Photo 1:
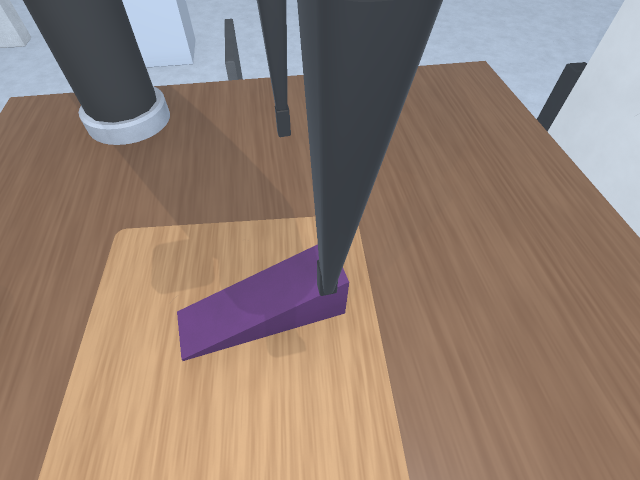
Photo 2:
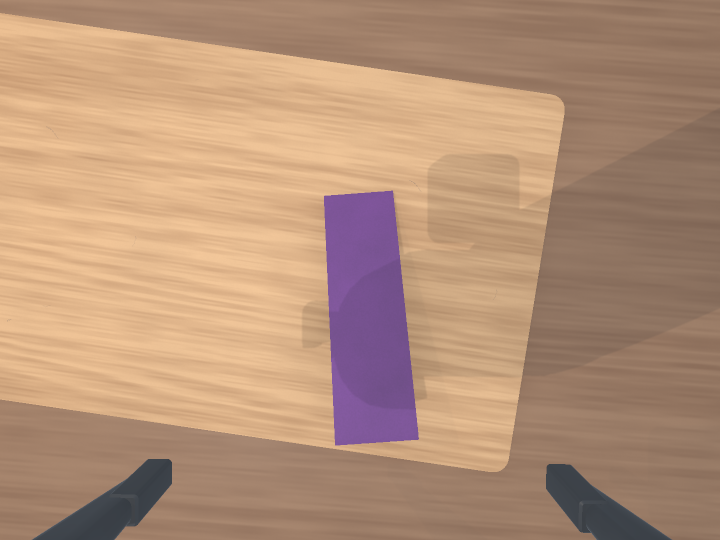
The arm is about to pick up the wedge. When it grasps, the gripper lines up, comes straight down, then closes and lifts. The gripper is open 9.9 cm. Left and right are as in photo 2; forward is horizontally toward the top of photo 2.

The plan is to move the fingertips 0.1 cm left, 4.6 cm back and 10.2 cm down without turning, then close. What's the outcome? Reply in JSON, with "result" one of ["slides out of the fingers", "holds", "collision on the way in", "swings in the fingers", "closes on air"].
{"result": "closes on air"}
